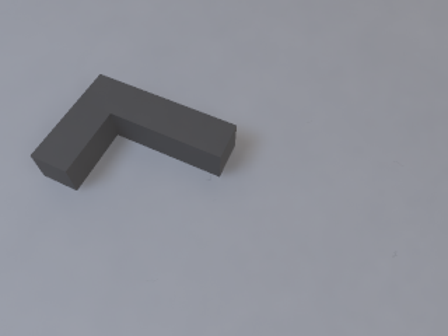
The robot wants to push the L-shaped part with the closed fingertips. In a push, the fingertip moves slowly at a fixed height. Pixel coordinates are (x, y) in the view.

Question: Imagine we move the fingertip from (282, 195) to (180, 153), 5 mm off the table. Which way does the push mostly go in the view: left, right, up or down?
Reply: left

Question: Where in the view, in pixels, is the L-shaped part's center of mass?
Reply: (133, 129)

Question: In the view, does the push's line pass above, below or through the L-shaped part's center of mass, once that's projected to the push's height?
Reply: Through it

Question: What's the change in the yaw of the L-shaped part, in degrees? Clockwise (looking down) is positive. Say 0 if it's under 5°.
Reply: 0
